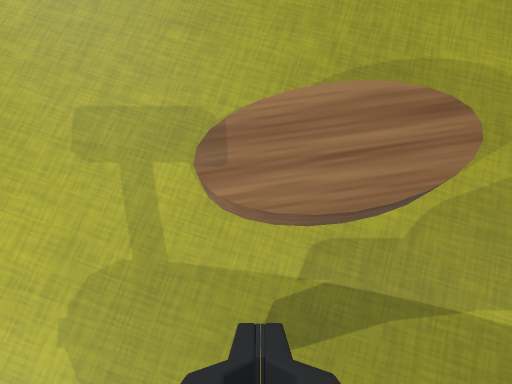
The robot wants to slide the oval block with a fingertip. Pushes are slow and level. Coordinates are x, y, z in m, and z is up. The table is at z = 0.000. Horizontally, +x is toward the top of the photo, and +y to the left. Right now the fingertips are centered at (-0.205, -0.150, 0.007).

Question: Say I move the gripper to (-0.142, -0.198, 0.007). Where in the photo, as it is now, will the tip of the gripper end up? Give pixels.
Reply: (363, 193)

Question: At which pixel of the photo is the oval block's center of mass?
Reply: (334, 154)

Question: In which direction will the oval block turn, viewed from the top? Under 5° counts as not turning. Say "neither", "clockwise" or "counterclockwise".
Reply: counterclockwise

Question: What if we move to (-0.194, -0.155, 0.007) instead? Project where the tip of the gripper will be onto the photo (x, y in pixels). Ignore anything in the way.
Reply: (270, 311)

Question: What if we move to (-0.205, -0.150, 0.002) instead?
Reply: (260, 340)
